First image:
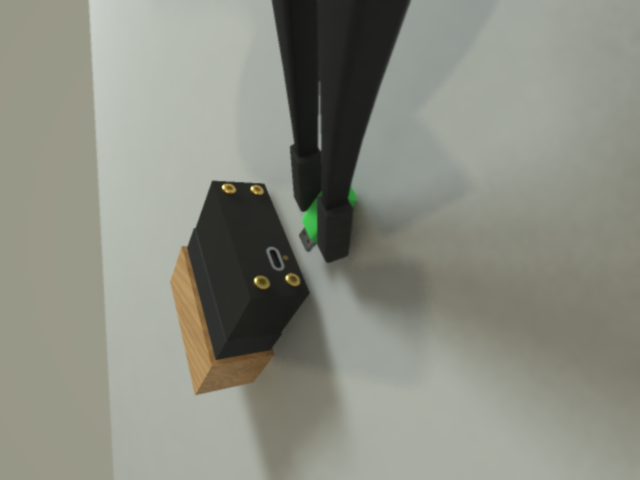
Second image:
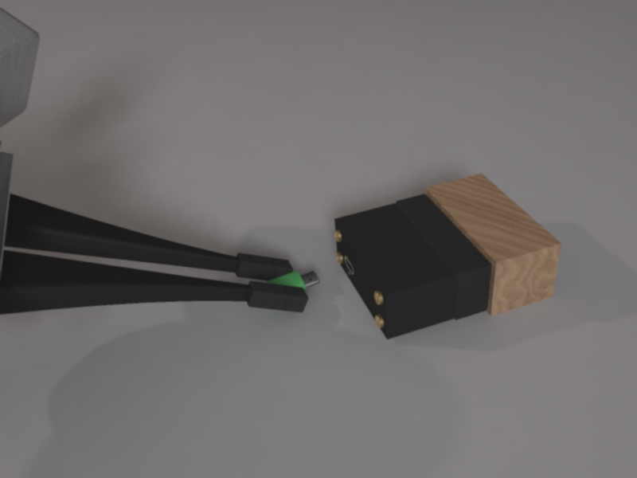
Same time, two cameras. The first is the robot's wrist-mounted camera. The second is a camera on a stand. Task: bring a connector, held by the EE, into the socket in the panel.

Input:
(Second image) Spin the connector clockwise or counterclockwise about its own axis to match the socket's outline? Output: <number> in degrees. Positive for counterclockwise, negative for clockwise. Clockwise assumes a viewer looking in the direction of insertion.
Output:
-2
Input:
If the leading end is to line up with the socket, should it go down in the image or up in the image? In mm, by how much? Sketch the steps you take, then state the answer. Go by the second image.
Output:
Leading end at [316, 276], socket at [349, 265]
Gap along the axis ≈ 14.0 mm
Pushed straight in, it lands at [346, 268]
Its miss has a component of 2.3 px down in the image
Scale that way ≈ 2.27 px/mm
Offset = 2.3 / 2.27 = 1.0 mm
Answer: up, 1.0 mm
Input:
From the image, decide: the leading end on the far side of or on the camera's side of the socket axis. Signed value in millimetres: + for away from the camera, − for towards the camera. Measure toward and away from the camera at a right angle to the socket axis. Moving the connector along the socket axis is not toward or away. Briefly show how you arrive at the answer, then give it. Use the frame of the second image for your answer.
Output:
The second image: leading end at [316, 276], socket at [349, 265]
The first image: leading end at [304, 243], socket at [275, 258]
Let g be the gap along the axis, d the offset away from the second image's camera, and s the offset downward in the second image
s ≈ 1.0 mm
In the second image it looks 15.1 mm out along the axis: 0.97 g + 0.25 d = 15.1
In the first image it looks 6.2 mm across the axis (right is positive): 0.99 d + 0.15 s = 6.2
Solving: g = 14.0 mm, d = 6.1 mm
Answer: 6.1
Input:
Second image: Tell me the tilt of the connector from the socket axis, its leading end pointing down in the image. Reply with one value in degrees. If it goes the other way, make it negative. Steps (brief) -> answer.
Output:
Leading end at [316, 276]
10 mm back along its center line: [295, 284]
If it were straight, that would be at [295, 282]
The difference has a component of 1.8 px down in the image
At about 2.29 px/mm, that's 1.8 / 2.29 = 0.8 mm
Its rear end leans asin(0.8 / 10) = 5° that way, so its leading end points up in the image
Answer: -5
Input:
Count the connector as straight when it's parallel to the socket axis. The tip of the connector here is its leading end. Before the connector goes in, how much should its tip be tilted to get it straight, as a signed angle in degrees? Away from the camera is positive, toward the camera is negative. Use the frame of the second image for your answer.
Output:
+4°
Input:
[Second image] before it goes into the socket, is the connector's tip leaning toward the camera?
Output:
yes
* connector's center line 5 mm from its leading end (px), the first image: [311, 234]
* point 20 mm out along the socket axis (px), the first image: [295, 223]
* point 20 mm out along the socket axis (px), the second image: [305, 277]
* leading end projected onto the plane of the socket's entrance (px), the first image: [289, 266]
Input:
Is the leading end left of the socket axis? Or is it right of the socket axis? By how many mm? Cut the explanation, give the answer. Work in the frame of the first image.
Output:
right, 6.2 mm
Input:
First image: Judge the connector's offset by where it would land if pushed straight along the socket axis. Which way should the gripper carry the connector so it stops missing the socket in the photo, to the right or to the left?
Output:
It should carry it to the left.
